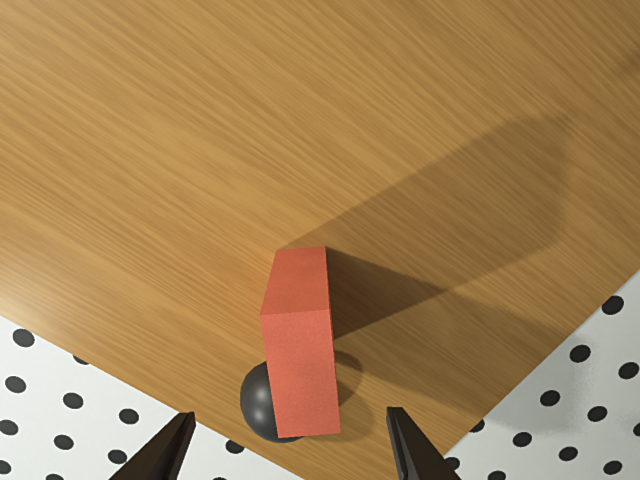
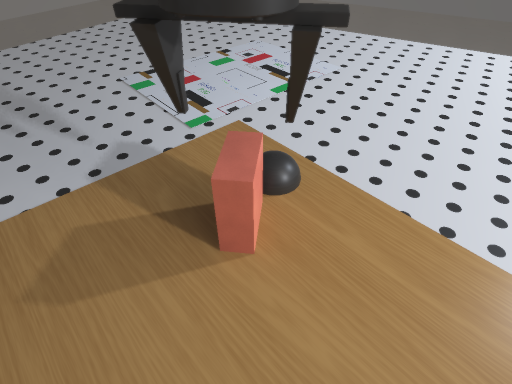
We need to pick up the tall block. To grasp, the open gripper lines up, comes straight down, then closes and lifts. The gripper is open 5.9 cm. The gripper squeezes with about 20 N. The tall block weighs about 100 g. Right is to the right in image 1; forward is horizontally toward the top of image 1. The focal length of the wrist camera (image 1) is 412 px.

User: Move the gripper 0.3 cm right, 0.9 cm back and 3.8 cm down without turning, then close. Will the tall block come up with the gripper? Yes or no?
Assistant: Yes

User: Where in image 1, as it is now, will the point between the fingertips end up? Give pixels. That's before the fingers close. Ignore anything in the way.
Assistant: (305, 365)

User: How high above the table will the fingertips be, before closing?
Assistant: 6.8 cm

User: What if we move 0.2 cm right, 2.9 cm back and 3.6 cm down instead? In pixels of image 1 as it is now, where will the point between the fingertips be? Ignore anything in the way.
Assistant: (302, 409)

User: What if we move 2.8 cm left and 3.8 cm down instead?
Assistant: (225, 346)

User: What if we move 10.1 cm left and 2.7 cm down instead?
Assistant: (21, 364)

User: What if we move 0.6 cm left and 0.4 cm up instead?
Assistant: (271, 425)

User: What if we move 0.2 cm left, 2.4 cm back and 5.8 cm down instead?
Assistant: (294, 366)

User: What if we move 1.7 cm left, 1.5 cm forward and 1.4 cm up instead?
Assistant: (223, 407)
